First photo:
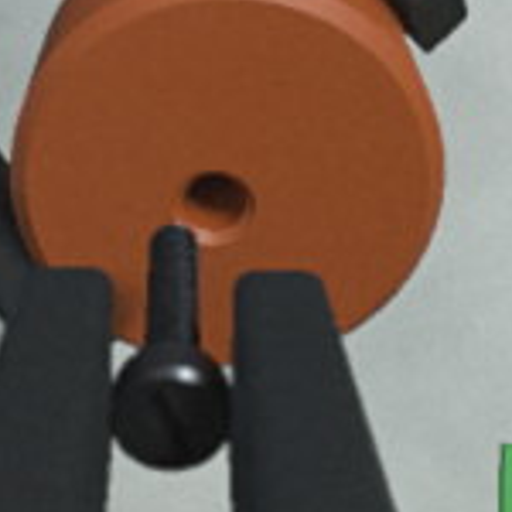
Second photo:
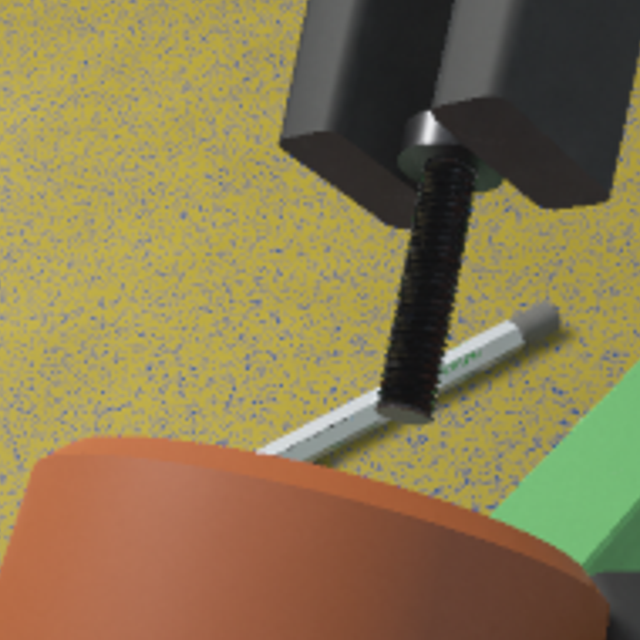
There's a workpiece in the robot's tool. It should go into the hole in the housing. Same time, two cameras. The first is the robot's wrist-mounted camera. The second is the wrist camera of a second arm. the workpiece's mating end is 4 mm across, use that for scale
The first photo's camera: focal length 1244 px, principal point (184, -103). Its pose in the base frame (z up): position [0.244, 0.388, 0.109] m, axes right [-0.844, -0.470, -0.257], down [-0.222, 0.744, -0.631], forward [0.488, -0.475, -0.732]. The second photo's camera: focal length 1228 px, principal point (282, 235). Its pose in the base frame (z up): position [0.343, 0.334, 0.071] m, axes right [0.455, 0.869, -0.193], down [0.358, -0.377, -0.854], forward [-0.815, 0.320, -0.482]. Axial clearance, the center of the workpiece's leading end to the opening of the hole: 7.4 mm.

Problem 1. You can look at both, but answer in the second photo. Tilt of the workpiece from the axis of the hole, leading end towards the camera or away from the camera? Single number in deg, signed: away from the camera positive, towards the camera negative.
0
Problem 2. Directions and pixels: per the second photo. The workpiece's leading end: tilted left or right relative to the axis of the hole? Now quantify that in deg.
right, 1°
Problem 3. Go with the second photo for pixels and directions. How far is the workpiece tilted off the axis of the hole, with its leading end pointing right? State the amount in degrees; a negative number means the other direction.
1
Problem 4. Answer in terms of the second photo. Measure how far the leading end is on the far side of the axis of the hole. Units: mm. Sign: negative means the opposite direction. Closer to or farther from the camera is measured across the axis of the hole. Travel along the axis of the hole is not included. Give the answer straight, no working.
-2.8
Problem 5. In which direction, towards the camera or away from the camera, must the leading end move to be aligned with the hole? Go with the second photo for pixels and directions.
away
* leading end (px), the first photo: (174, 244)
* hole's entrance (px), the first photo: (214, 208)
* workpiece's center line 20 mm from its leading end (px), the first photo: (170, 412)
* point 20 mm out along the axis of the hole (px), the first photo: (215, 355)
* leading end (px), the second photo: (403, 416)
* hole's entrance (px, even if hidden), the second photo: (349, 530)
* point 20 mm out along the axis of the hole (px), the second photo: (411, 250)
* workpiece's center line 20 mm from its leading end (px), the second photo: (455, 146)
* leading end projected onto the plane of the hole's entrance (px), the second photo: (379, 530)
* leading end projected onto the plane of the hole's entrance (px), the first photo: (176, 196)
